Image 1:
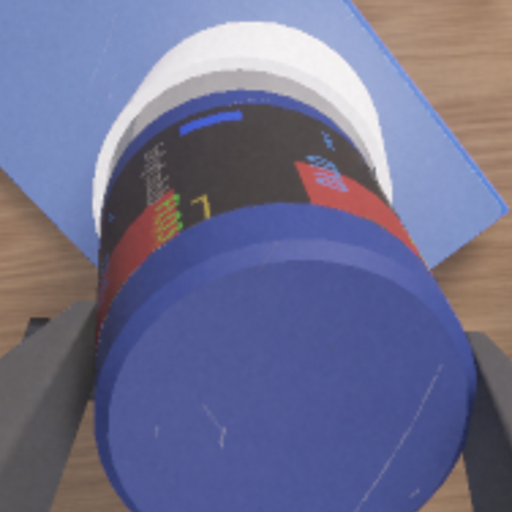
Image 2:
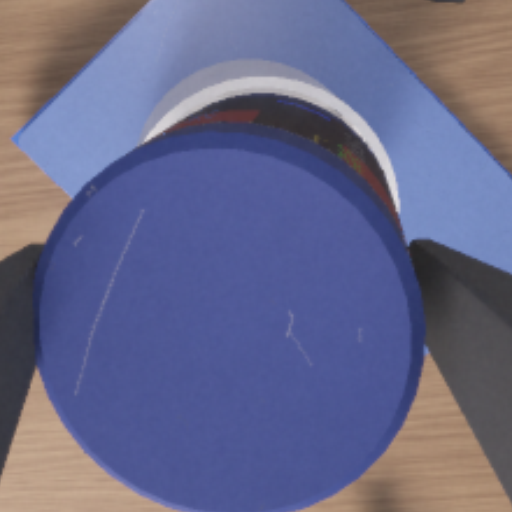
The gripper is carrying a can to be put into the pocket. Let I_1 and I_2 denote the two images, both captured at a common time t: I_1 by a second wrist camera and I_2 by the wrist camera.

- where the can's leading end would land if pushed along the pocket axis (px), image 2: [260, 211]
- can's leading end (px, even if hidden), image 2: [263, 220]
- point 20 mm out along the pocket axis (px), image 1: [235, 245]
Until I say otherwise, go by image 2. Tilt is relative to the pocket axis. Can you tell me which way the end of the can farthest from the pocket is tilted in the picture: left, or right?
Left
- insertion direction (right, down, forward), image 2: [-0.01, -0.14, 0.99]
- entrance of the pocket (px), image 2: [261, 213]
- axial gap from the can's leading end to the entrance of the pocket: 7 mm
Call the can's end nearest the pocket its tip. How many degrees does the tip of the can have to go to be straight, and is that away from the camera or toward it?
5.8°, toward the camera
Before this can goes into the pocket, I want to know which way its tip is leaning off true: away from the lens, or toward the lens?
Away from the lens
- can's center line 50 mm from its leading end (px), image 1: [271, 349]
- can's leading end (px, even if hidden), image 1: [240, 224]
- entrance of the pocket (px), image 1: [242, 210]
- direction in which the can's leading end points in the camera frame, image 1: [-0.13, -0.51, 0.85]
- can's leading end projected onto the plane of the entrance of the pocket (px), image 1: [242, 212]
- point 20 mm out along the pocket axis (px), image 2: [269, 239]
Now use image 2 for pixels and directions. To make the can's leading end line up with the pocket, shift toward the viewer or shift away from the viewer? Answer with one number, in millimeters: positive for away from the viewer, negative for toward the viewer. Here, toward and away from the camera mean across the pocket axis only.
0
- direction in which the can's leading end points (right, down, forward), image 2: [0.16, -0.09, 0.98]
